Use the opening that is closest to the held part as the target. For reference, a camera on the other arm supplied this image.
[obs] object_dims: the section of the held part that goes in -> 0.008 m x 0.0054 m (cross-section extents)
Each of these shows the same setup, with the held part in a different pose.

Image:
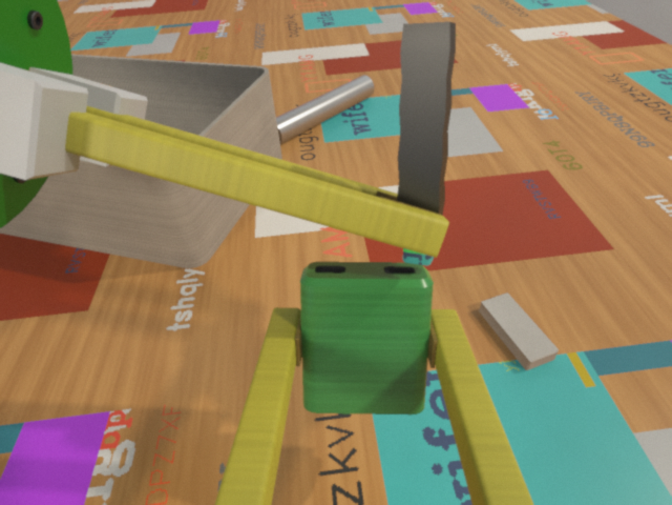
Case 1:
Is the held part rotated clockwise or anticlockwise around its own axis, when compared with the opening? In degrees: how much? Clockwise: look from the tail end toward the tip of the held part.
22° clockwise
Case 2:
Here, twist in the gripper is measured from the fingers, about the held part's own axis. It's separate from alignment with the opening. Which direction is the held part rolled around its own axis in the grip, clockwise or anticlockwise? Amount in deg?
22° clockwise
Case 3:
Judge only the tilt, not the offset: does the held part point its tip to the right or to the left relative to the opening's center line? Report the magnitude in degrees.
1° right
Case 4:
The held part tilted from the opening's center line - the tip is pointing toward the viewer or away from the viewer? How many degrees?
6° away
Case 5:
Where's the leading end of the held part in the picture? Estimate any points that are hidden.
(418,260)

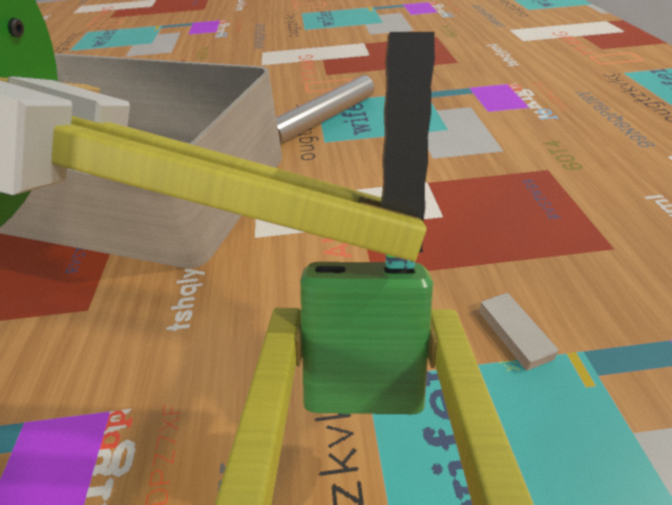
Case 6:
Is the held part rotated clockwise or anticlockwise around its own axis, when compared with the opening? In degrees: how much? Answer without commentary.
0°
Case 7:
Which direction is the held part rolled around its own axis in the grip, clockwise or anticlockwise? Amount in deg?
0°
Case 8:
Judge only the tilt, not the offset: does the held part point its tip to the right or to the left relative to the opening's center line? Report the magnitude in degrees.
0°
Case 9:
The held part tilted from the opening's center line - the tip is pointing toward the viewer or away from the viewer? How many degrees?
0°
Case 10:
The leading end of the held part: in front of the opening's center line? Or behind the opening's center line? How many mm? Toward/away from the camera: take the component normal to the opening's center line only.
0.0 mm
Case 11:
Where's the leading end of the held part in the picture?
(399,265)
